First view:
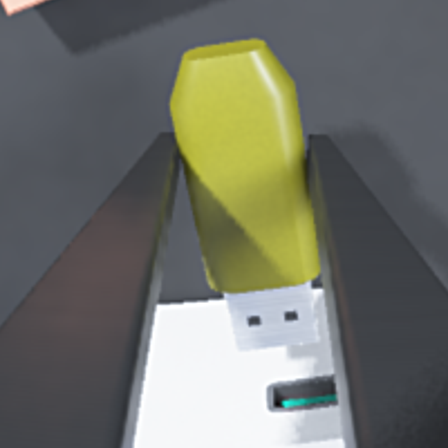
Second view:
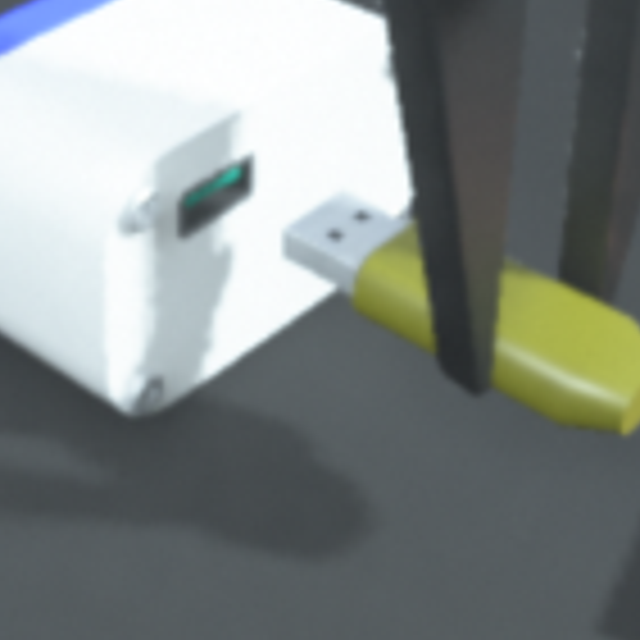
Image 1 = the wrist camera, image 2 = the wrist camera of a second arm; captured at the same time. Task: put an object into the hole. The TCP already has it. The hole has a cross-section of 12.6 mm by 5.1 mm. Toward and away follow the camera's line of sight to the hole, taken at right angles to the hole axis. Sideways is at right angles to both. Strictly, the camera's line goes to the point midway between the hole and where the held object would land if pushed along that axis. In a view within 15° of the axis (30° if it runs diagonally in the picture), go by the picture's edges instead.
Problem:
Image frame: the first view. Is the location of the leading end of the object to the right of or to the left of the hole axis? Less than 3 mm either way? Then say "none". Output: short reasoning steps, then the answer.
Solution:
Leading end at (278, 339), hole at (313, 392)
Gap along the axis ≈ 11.7 mm
Pushed straight in, it lands at (286, 393)
Its miss has a component of 27.2 px to the left
Scale that way ≈ 6.47 px/mm
Offset = 27.2 / 6.47 = 4.2 mm
So: Left
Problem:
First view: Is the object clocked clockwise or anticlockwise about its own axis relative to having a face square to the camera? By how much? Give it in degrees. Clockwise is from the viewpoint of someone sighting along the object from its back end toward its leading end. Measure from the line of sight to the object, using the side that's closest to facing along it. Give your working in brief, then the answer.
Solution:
Across its leading end, its midline runs from (237, 344) to (318, 333)
Square to the camera, that would run from (237, 346) to (317, 331)
So it's rolled about 5° clockwise
So: Clockwise, 5 deg
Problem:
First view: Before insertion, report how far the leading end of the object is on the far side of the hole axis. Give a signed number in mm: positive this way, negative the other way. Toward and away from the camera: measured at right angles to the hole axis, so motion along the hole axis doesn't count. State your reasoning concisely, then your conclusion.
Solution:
The first view: leading end at (278, 339), hole at (313, 392)
The second view: leading end at (310, 221), hole at (217, 195)
Let g be the gap along the axis, d the offset away from the first view's camera, and s the offset to the right in the first view
s ≈ -4.2 mm
In the first view it looks 8.8 mm out along the axis: 0.72 g + 0.7 d + 0.02 s = 8.8
In the second view it looks -2.3 mm across the axis (down is positive): 0.73 d + 0.69 s = -2.3
Solving: g = 11.5 mm, d = 0.8 mm
So: 0.8
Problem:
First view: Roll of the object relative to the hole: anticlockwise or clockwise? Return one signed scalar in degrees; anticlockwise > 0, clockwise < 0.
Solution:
-1
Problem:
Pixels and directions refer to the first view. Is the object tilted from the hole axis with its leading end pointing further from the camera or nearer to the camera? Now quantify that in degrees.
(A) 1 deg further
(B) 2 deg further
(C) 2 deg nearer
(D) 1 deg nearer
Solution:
C
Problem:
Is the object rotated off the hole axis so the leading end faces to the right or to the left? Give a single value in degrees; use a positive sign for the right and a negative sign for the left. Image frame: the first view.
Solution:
2
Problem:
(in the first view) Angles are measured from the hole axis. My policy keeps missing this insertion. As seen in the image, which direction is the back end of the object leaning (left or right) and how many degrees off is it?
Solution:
Left, 2 degrees
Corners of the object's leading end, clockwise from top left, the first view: (238, 335), (317, 325), (319, 342), (237, 353)
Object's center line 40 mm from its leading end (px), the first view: (232, 94)
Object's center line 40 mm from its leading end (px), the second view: (596, 371)
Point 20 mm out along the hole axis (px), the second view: (341, 259)
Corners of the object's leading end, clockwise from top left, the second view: (281, 227), (340, 186), (338, 216), (278, 257)
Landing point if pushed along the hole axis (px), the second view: (239, 185)
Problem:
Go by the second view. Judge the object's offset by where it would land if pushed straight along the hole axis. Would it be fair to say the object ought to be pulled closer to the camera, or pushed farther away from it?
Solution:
pulled
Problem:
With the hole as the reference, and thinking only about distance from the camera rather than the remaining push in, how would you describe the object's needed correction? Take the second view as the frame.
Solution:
Closer to the camera
